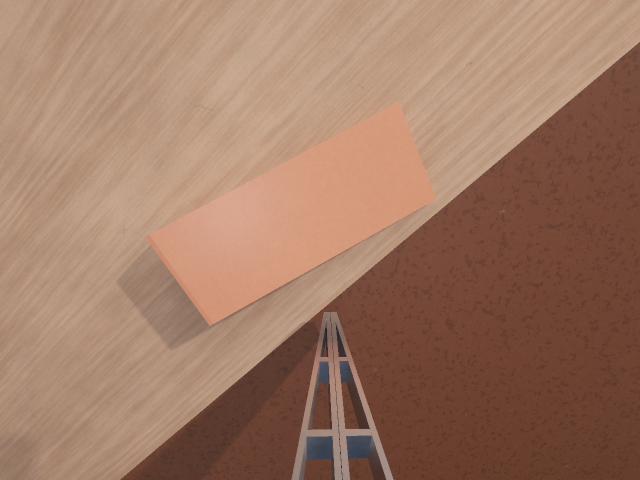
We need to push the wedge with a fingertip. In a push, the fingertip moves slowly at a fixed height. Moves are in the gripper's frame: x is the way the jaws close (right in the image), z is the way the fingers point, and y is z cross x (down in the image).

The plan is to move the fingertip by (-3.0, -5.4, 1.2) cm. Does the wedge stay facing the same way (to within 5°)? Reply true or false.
true

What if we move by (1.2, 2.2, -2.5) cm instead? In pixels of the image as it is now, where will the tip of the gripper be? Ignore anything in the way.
(357, 394)

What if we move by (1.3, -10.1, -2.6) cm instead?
(391, 119)

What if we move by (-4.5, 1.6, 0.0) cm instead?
(245, 343)
